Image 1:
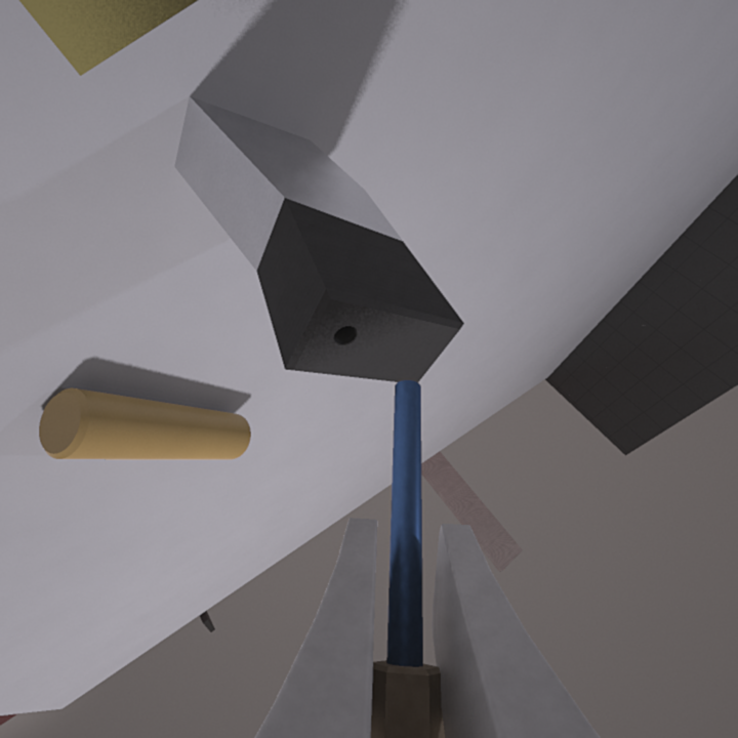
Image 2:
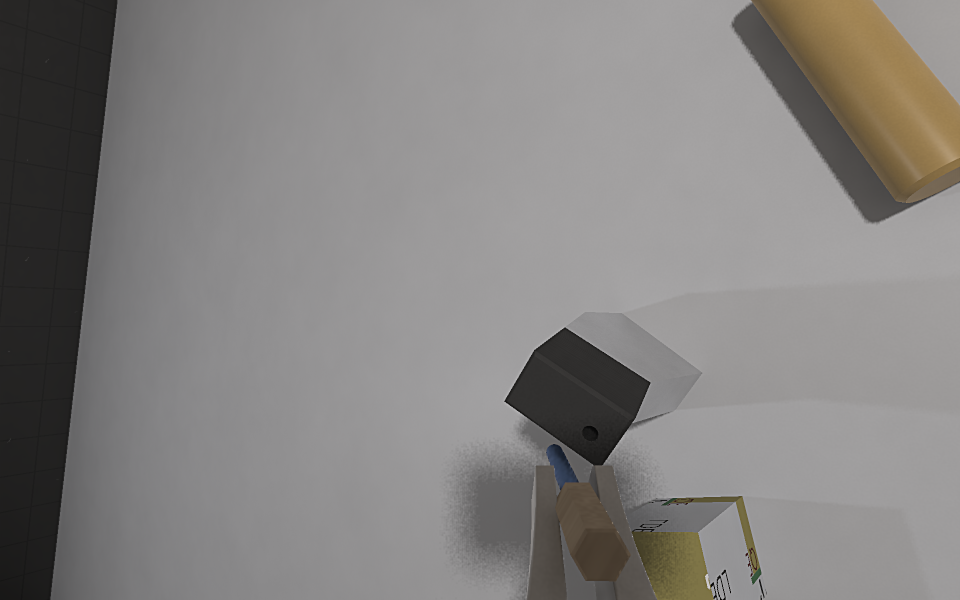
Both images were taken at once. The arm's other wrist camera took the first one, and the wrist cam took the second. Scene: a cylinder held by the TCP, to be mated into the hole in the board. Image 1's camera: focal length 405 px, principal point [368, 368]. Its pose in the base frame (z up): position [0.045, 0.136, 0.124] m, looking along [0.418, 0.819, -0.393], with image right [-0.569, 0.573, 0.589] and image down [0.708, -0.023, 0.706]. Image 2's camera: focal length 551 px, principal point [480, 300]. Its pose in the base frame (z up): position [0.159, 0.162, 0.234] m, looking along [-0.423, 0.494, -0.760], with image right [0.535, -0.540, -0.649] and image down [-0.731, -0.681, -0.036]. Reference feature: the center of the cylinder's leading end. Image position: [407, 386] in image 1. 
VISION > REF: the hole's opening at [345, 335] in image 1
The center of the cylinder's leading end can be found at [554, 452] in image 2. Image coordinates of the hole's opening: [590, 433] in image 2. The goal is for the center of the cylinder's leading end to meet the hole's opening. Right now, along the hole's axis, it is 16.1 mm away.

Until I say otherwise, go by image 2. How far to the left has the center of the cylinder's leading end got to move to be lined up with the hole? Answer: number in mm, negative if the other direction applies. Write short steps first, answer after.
Tip at [554, 452], hole at [590, 433]
Gap along the axis ≈ 16.1 mm
Pushed straight in, it lands at [569, 431]
Its miss has a component of 21.1 px to the left
Scale that way ≈ 3.29 px/mm
Offset = 21.1 / 3.29 = 6.4 mm
=> -6.4
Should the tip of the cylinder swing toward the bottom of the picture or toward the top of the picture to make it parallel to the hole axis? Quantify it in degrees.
Up, 10 deg
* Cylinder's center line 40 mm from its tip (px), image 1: [404, 665]
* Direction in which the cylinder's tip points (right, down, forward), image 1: [0.06, -0.86, 0.51]
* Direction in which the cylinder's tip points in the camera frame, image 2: [0.02, 0.02, 1.00]
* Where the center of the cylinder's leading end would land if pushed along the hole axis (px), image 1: [376, 327]
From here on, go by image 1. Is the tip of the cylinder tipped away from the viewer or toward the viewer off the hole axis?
Toward
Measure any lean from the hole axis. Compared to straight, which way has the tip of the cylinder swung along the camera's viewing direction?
Toward the camera
